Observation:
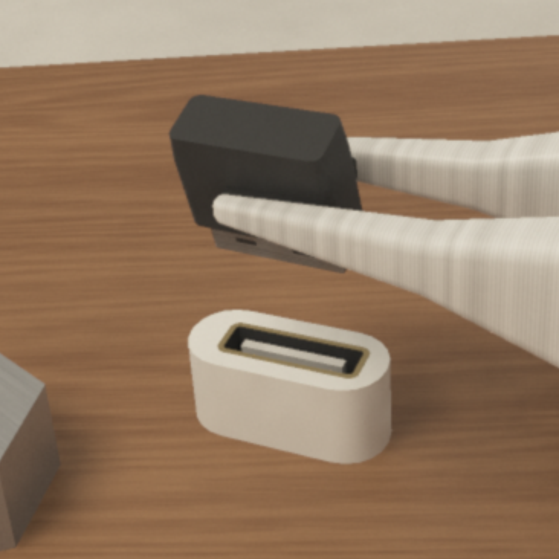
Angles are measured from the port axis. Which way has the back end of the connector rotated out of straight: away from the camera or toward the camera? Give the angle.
Toward the camera, 14°
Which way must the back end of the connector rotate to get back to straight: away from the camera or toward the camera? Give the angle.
Away from the camera, 14°
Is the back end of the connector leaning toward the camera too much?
Yes
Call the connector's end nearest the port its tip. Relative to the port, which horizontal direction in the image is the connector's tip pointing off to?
Right
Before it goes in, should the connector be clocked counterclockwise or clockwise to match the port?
counterclockwise
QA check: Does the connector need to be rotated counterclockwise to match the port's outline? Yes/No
Yes
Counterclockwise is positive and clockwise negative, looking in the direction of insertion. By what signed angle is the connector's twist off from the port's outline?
-3°
